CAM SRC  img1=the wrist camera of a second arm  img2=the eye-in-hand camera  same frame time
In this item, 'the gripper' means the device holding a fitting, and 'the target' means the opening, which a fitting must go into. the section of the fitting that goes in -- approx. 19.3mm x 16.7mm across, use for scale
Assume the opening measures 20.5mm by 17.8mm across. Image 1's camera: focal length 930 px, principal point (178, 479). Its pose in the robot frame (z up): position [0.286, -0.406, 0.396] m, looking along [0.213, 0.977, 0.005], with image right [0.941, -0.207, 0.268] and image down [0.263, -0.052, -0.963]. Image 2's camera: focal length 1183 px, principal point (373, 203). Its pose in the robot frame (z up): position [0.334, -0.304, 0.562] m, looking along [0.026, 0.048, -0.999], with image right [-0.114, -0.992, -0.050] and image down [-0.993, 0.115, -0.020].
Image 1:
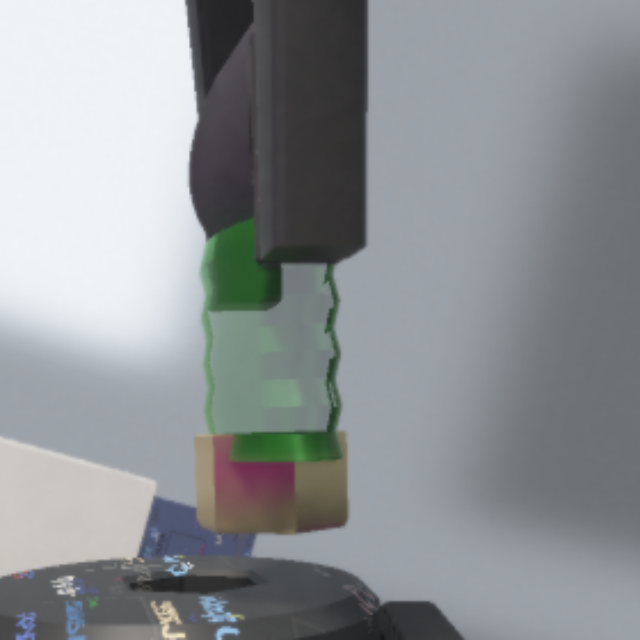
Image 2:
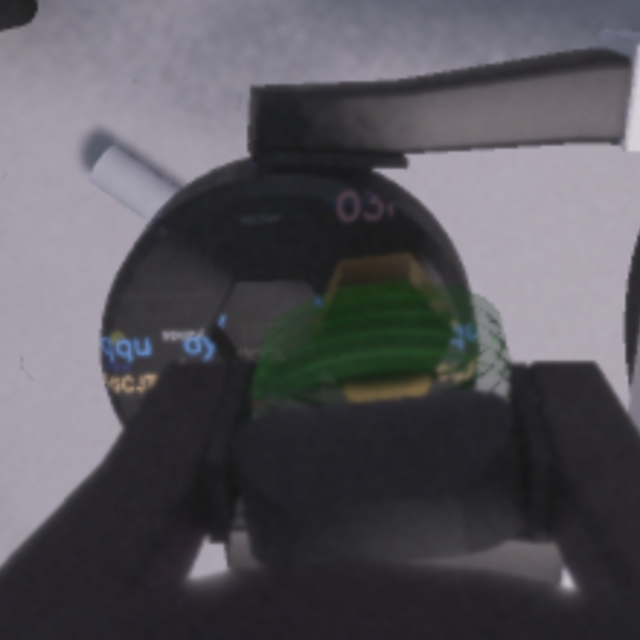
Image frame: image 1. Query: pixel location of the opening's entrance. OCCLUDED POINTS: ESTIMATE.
(193, 579)
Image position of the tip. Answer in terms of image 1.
(270, 526)
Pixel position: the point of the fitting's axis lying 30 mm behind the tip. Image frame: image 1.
(264, 283)
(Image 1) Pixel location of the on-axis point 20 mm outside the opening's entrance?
(189, 439)
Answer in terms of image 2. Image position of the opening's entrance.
(275, 338)
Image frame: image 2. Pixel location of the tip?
(382, 309)
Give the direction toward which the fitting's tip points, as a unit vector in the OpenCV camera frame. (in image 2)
[0.01, -0.28, 0.96]
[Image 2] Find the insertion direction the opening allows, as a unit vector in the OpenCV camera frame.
[0.01, -0.28, 0.96]
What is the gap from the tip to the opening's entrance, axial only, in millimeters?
9.1 mm
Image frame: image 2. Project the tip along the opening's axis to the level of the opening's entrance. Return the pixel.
(382, 287)
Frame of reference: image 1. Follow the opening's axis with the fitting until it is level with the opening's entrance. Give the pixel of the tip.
(272, 598)
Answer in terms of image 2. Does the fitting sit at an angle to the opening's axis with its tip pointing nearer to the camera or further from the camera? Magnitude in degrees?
0°
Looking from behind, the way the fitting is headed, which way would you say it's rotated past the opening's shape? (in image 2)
Counterclockwise.
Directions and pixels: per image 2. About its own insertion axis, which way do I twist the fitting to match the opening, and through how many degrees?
Clockwise, through 5 degrees.
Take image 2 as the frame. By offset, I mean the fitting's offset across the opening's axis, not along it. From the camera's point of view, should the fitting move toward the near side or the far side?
Toward the far side.
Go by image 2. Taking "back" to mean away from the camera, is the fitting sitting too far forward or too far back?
too far forward
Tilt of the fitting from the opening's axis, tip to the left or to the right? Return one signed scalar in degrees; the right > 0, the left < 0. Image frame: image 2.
0
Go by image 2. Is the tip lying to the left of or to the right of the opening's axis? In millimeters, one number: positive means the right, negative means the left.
15.0
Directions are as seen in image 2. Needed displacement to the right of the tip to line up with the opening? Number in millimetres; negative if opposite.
-15.0
